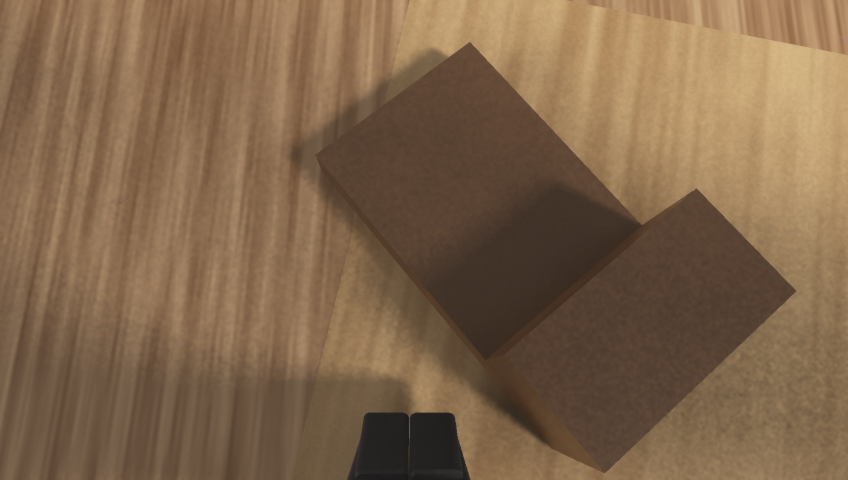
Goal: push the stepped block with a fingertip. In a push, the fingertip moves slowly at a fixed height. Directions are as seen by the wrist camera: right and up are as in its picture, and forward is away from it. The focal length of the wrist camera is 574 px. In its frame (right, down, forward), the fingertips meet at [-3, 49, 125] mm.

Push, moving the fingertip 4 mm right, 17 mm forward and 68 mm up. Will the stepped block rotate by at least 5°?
Yes.

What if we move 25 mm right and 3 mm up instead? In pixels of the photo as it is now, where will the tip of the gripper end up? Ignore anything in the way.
[522, 448]

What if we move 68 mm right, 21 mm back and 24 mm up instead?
[778, 374]
